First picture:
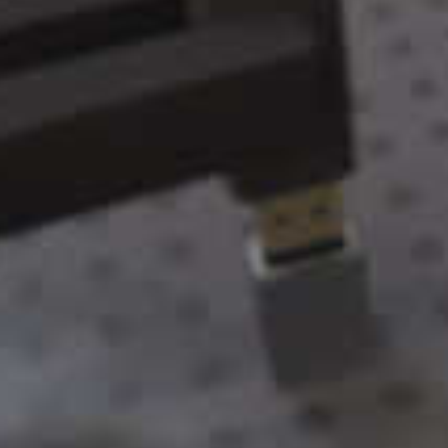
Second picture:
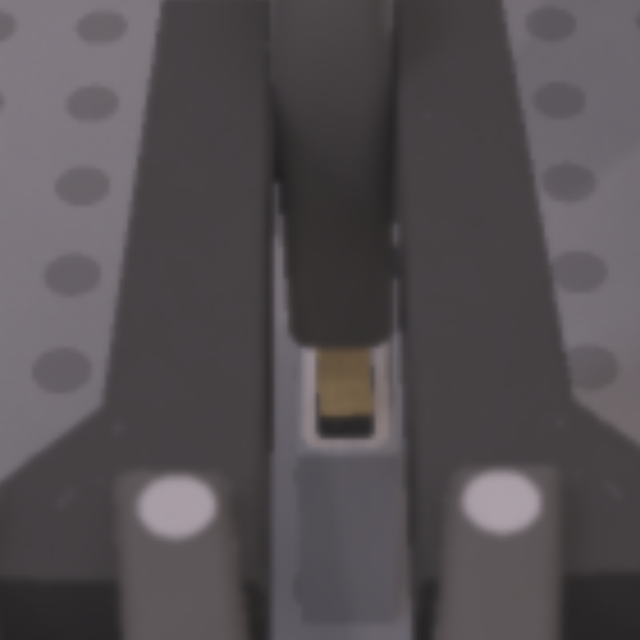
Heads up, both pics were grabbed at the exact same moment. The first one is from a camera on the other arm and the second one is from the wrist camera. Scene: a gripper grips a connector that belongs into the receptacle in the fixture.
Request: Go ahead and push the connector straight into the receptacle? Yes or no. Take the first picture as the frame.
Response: Yes. It's lined up and straight, so slide it straight in.
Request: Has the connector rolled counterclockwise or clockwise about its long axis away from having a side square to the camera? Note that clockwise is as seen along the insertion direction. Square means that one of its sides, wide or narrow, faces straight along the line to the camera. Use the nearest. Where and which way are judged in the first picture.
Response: counterclockwise
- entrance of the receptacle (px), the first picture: (303, 246)
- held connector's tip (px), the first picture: (300, 233)
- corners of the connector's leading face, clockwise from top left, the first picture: (256, 233), (336, 211), (345, 233), (263, 255)
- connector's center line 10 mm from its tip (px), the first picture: (292, 182)
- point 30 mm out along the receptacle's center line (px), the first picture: (284, 86)
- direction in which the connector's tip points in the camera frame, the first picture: [0.05, 0.67, 0.74]
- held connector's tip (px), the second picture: (345, 363)
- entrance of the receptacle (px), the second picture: (345, 383)
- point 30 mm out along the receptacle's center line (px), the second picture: (342, 145)
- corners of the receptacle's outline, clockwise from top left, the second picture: (315, 331), (372, 330), (375, 438), (316, 439)
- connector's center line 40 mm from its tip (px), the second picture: (330, 33)
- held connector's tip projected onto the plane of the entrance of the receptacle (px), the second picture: (345, 385)
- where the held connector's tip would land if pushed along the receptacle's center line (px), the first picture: (302, 247)
